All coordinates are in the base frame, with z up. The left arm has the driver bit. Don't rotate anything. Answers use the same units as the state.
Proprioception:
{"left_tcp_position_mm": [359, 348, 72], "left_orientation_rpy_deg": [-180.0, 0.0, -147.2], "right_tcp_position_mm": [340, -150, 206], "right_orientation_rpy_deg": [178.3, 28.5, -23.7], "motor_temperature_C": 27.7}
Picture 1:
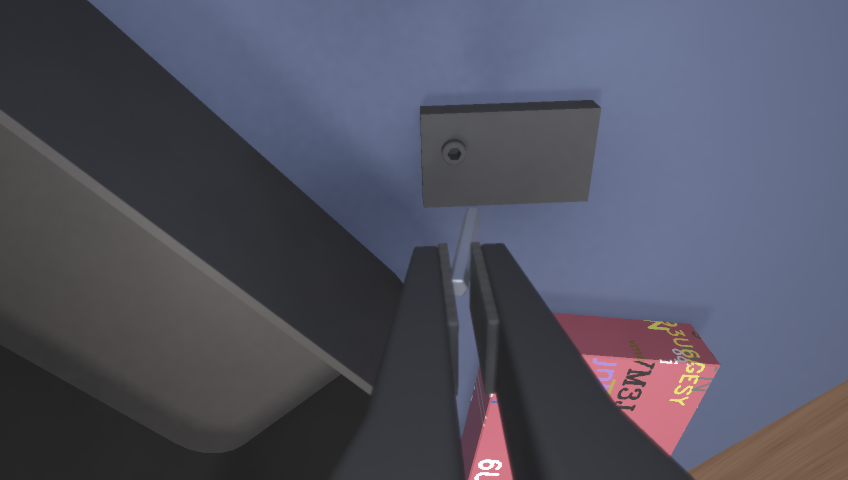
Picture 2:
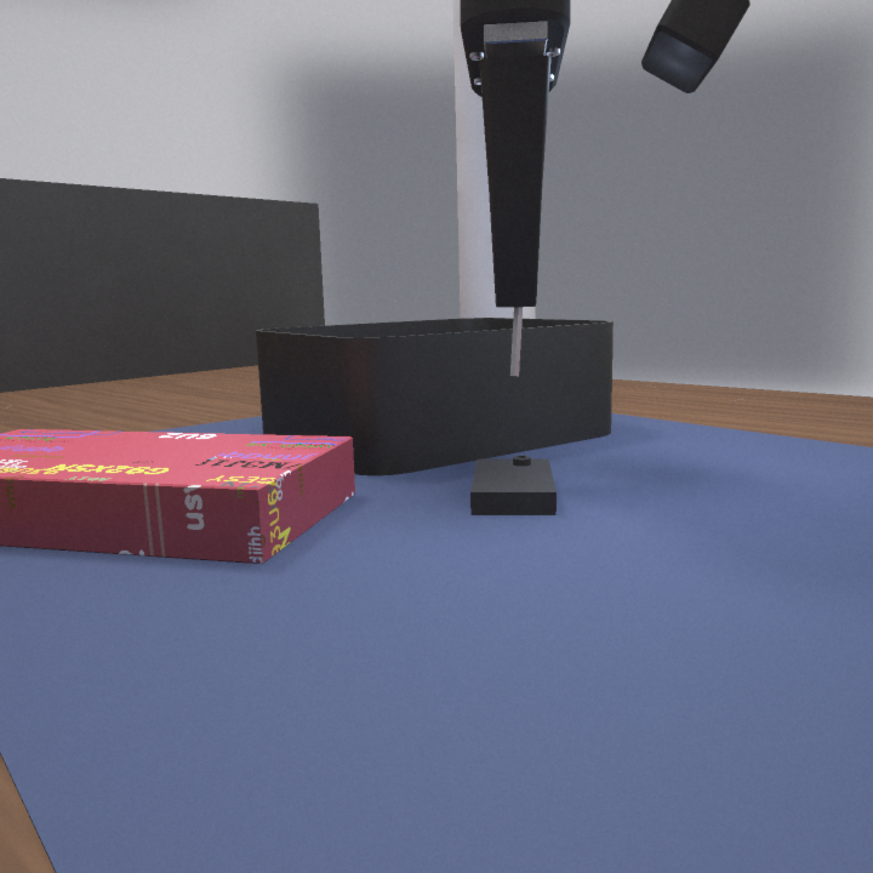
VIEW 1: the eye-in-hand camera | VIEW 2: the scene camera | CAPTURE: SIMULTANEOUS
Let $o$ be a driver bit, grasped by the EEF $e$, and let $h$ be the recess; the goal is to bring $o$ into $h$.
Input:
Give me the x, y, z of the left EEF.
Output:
[359, 348, 72]
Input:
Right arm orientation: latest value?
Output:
[178.3, 28.5, -23.7]
